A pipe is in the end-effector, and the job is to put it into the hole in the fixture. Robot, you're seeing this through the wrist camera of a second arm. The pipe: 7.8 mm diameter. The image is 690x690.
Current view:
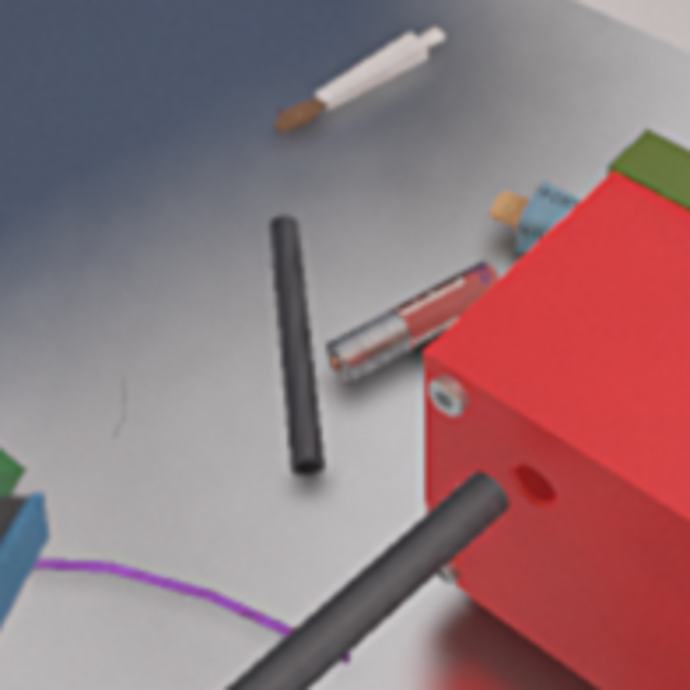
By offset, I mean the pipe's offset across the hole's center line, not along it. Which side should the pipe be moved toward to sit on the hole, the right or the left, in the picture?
right

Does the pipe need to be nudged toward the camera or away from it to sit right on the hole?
Away from it

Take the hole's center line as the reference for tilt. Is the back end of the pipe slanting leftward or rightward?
It slants leftward.

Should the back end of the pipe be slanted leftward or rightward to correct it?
It should be slanted rightward.

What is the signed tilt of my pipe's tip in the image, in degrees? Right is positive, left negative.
5.1°
